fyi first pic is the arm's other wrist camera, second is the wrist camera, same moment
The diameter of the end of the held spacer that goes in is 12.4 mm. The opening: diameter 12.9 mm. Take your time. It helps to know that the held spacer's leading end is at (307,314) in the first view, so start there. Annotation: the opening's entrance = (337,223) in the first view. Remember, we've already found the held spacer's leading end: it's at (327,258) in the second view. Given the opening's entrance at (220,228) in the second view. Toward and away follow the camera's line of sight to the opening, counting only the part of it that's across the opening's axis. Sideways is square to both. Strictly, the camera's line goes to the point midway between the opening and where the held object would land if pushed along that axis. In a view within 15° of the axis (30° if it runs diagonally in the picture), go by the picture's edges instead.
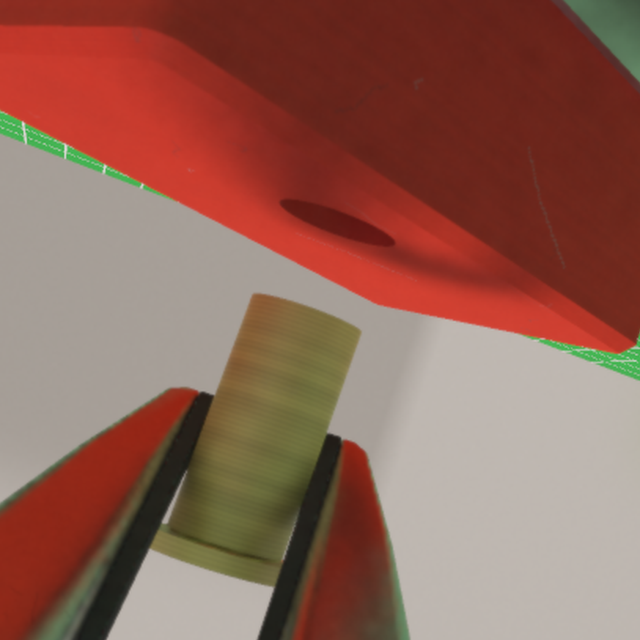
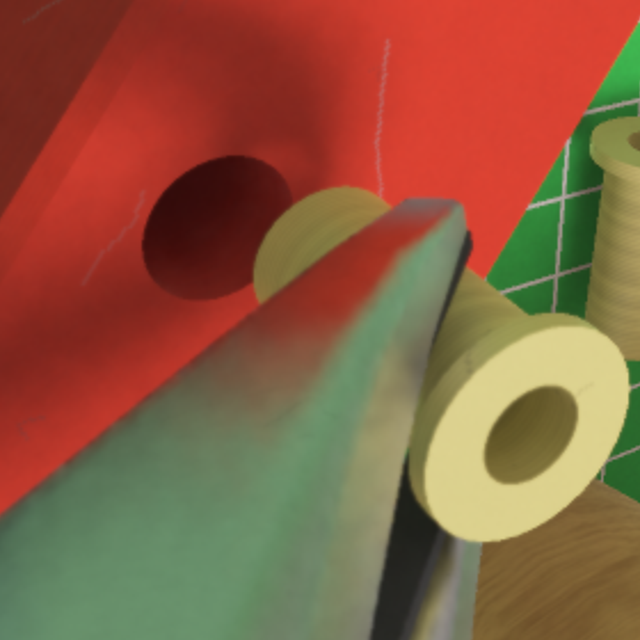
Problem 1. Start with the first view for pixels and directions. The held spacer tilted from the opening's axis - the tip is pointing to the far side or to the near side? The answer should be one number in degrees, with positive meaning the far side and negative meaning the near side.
1
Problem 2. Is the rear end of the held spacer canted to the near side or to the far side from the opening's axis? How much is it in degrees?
1° to the near side
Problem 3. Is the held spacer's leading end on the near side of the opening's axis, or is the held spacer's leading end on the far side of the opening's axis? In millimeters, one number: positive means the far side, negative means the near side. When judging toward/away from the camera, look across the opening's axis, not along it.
4.1
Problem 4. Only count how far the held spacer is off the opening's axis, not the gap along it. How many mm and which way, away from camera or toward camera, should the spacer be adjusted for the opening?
4.1 mm toward the camera.
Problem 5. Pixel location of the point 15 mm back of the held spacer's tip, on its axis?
(259,446)
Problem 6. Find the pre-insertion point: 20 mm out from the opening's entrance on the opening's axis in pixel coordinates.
(273,402)
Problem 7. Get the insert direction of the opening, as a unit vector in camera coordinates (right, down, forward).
[0.30, -0.94, 0.16]
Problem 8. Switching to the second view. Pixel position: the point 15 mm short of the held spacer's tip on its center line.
(430,347)
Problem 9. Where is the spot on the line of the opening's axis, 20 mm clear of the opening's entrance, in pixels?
(350,341)
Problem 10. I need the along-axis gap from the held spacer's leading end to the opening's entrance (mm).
9.7
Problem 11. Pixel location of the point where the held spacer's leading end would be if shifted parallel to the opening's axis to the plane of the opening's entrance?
(266,208)
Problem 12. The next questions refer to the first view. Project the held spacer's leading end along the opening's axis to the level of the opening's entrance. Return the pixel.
(337,231)
